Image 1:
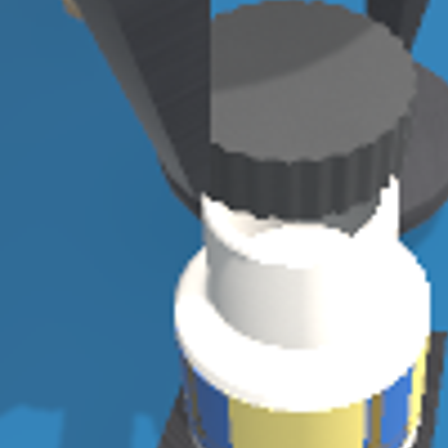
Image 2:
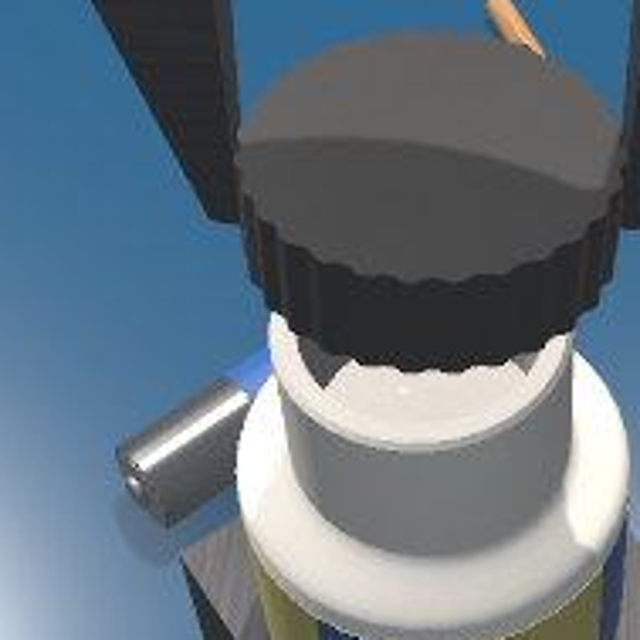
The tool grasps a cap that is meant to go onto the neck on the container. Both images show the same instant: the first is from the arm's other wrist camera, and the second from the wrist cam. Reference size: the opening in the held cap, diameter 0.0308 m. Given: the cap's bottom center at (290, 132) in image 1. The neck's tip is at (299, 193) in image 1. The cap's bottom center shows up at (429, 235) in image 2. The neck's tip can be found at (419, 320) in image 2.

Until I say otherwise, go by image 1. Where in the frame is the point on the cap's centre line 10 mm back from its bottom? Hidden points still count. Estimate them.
(290, 79)

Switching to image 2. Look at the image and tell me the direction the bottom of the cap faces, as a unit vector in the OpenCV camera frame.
[0.04, 0.76, 0.65]

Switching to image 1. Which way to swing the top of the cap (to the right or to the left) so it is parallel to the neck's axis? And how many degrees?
Left, 1°

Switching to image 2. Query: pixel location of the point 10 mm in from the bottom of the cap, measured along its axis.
(429, 153)

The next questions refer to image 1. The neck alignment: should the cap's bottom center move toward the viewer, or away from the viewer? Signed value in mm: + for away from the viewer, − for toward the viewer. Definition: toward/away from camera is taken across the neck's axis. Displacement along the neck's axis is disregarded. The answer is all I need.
1.1

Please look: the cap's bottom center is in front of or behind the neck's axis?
In front

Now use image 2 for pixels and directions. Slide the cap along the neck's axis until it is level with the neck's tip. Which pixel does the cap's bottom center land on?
(435, 319)

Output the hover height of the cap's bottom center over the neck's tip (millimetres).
12.6 mm

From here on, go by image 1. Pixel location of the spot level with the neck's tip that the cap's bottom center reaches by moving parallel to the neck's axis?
(292, 198)

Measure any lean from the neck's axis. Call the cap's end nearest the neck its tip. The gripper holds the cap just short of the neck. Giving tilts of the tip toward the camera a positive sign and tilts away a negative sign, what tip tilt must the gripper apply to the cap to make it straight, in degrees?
+6°

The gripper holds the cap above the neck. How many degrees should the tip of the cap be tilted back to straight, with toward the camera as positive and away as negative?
+6°

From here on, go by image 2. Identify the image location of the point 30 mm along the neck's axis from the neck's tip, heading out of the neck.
(401, 101)
